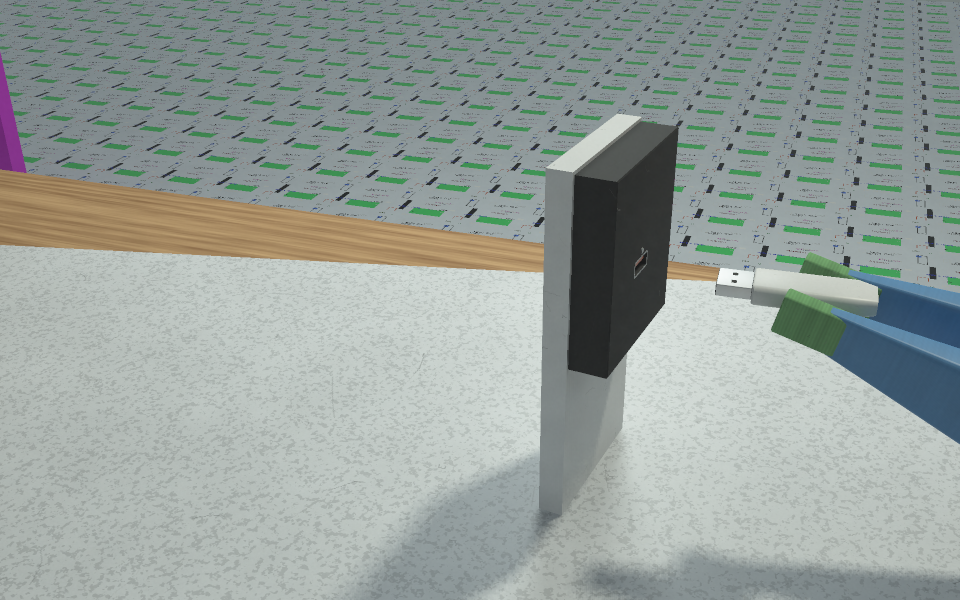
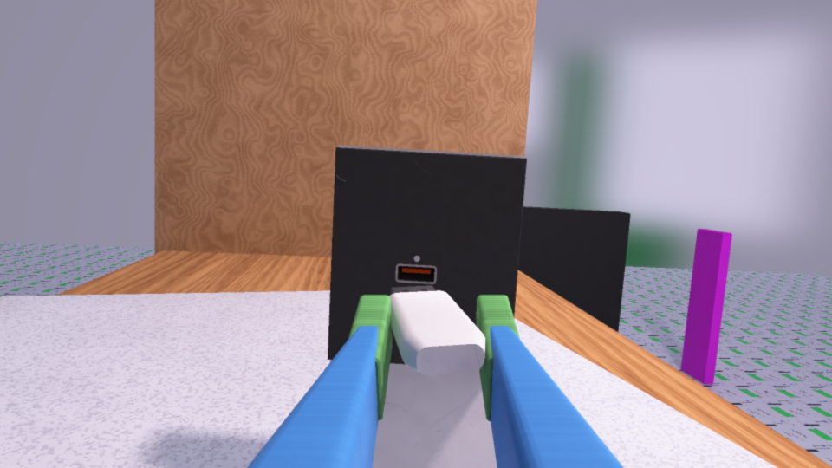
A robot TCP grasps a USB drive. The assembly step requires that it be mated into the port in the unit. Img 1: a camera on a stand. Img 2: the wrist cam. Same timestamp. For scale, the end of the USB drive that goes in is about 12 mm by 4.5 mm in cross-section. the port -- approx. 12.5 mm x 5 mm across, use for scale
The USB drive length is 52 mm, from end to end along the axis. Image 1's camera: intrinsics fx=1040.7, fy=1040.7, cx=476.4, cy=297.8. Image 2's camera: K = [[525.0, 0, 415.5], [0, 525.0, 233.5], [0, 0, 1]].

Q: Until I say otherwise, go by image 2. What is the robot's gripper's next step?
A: Swing the USB drive's back end 10° to the left, pivoting on its leading end. Roll it 4° clockwise, as seen from its back end. Move the USB drive 0.8 mm to the right. Then slide it straight in.
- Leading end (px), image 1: [717, 281]
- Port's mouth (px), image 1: [640, 264]
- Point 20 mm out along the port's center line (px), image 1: [696, 274]
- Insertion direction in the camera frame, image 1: [-0.89, -0.20, 0.41]
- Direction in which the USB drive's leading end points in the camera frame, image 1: [-0.95, -0.13, 0.28]
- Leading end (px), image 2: [411, 294]
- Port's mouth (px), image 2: [416, 274]
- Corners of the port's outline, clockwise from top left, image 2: [397, 265], [435, 267], [434, 282], [397, 280]
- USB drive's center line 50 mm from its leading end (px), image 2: [448, 356]
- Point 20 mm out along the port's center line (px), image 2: [415, 286]
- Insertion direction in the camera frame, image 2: [0.02, -0.11, 0.99]
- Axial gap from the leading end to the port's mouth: 27.7 mm
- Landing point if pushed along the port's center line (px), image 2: [413, 275]
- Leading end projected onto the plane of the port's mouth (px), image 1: [640, 266]
